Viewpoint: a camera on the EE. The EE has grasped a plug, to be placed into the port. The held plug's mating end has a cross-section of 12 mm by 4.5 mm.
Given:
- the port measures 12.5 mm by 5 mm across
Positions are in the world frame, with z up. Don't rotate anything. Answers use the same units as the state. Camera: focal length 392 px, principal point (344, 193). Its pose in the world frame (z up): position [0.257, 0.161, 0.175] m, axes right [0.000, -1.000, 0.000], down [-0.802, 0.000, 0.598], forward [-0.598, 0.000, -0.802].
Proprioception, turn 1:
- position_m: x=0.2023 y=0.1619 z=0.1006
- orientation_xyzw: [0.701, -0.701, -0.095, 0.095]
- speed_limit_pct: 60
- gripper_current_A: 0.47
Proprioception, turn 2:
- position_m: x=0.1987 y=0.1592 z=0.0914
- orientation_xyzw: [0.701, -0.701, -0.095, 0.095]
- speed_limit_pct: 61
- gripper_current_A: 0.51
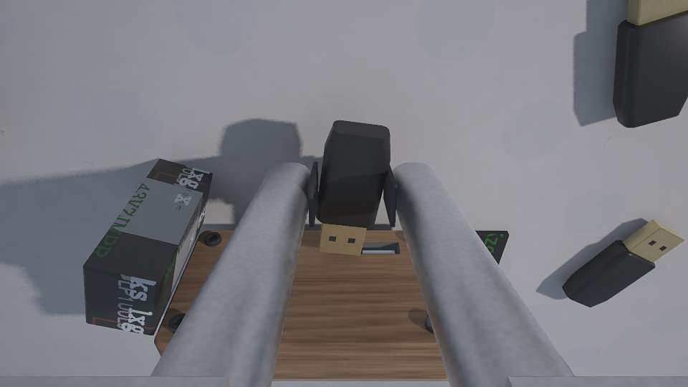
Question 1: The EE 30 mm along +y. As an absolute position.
x=0.1987 y=0.1892 z=0.0914
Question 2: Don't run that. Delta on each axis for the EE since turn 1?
x=-0.0036 y=-0.0027 z=-0.0092
